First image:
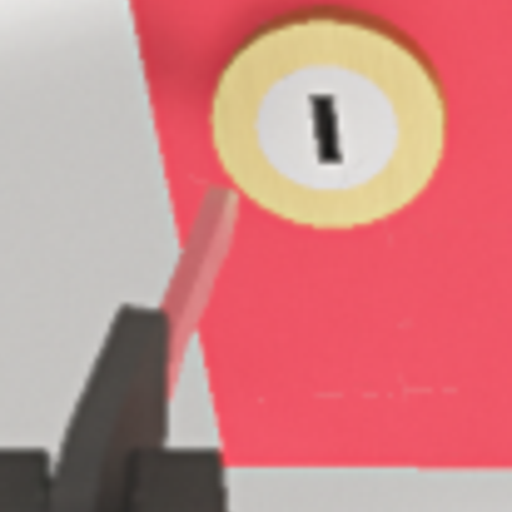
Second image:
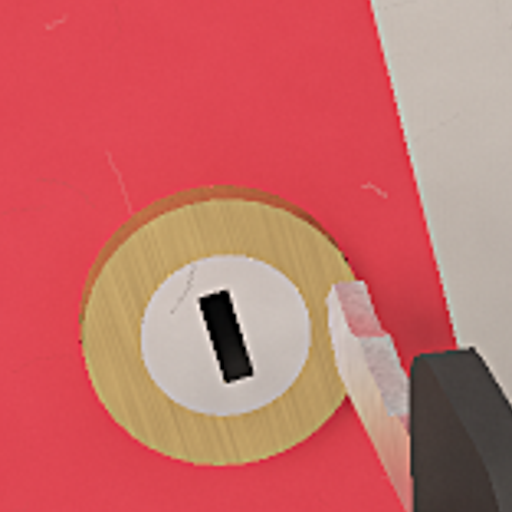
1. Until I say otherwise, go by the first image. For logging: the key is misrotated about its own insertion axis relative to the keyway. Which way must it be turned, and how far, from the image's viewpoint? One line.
counterclockwise 12 degrees
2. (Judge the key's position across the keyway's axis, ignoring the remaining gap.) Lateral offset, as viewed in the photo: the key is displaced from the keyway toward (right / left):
Left
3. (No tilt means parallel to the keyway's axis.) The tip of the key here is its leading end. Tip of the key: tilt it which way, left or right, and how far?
2° to the left
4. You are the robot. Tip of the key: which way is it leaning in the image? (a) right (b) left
a
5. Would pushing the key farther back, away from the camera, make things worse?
Yes
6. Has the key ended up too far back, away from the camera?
Yes
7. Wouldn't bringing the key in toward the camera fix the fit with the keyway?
Yes
